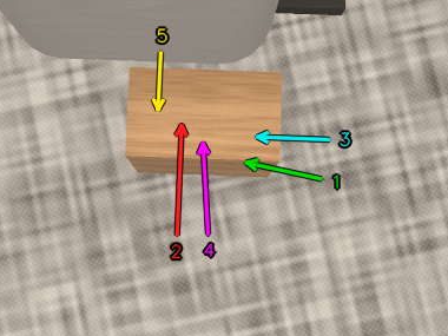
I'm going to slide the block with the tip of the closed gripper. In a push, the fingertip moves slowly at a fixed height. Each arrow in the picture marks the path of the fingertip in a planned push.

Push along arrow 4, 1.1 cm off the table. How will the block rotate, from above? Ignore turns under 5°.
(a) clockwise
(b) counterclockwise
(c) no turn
c
